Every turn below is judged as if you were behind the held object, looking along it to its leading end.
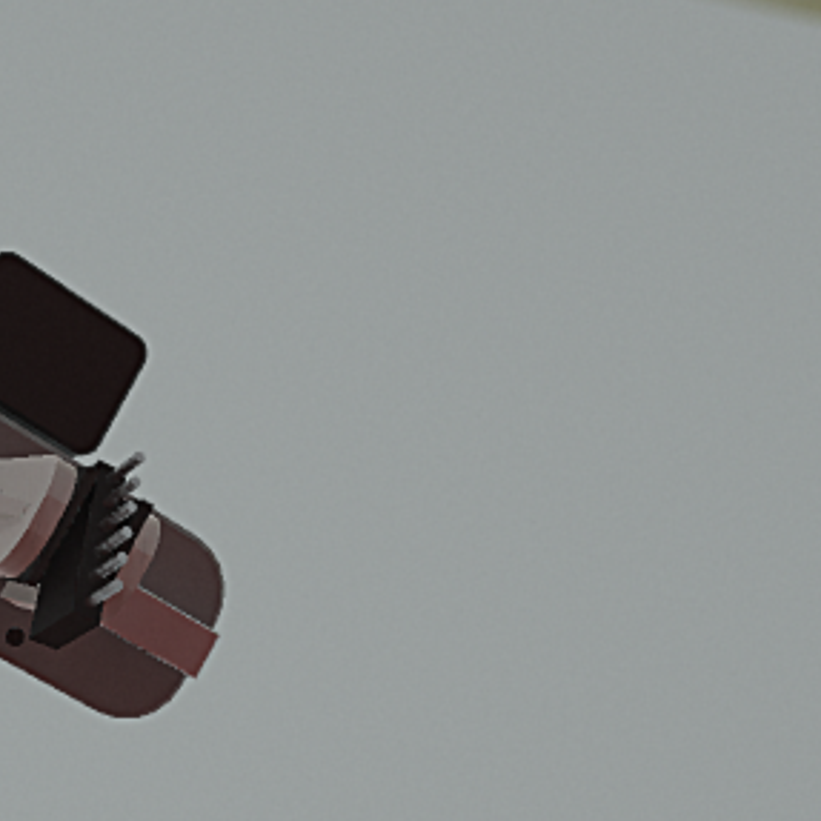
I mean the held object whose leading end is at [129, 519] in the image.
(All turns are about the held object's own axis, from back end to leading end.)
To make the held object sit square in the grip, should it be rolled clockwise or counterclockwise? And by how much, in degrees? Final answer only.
counterclockwise, 9.6°

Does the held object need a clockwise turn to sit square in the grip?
no
